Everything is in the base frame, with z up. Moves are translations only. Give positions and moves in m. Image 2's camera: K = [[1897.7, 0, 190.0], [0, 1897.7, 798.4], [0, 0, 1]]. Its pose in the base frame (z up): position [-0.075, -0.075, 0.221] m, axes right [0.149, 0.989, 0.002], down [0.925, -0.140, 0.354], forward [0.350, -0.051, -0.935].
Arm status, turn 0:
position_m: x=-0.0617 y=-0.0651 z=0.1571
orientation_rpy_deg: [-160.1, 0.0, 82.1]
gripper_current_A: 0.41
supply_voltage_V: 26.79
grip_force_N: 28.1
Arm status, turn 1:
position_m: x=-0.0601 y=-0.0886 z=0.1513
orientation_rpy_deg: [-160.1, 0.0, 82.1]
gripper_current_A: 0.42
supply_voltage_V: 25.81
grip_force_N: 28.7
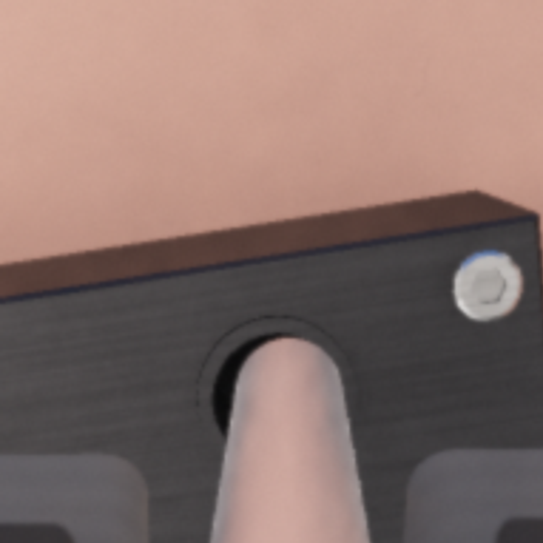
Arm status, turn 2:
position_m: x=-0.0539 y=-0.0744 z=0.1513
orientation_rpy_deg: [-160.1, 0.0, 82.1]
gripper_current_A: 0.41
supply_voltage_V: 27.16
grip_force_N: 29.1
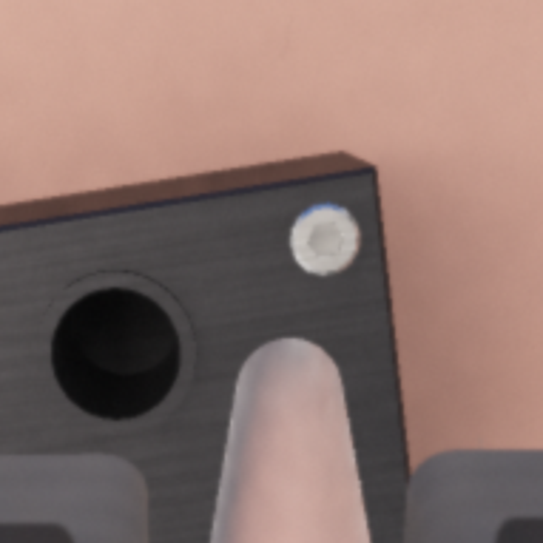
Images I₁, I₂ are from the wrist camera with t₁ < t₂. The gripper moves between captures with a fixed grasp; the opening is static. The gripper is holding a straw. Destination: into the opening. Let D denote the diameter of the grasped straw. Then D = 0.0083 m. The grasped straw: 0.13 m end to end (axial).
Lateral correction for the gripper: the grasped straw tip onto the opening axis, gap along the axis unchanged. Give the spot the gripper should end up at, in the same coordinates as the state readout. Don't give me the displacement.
x=-0.0553 y=-0.0889 z=0.1513
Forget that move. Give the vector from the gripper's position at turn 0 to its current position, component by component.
x=0.0078 y=-0.0093 z=-0.0058
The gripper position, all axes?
x=-0.0539 y=-0.0744 z=0.1513
